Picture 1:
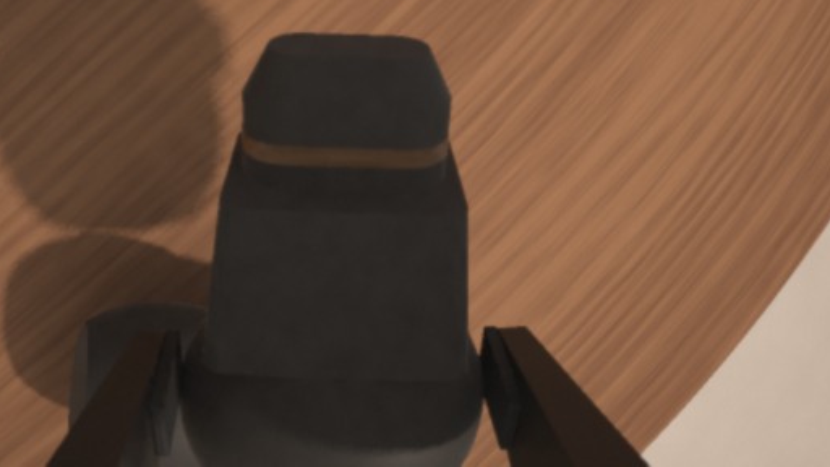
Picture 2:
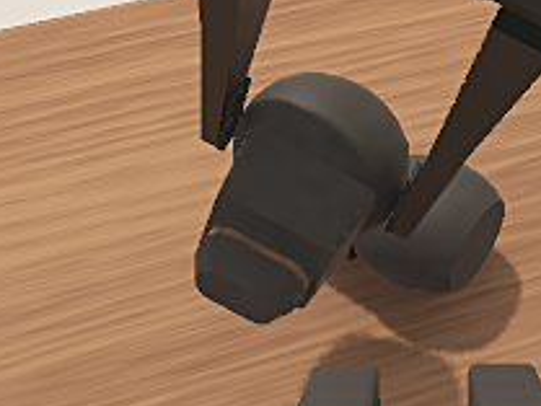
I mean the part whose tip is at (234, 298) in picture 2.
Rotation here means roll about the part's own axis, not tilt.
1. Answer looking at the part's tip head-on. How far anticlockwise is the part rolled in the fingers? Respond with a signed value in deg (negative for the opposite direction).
-3

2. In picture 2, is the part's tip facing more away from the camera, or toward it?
Toward

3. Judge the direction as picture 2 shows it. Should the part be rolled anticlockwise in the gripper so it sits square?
Yes

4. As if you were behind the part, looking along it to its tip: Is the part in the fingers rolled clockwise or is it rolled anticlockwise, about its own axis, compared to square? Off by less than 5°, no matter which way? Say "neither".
neither

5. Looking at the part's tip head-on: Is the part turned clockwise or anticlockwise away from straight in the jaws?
Clockwise
